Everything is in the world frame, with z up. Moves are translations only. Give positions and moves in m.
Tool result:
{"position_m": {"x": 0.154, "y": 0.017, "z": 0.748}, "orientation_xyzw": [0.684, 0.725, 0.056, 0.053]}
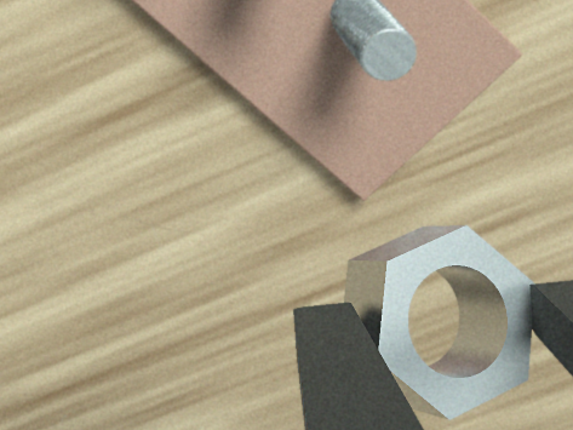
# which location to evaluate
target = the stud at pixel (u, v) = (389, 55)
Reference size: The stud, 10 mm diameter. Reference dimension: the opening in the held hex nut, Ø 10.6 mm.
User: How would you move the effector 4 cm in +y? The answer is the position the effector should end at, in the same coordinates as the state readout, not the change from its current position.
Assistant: {"x": 0.154, "y": 0.057, "z": 0.748}
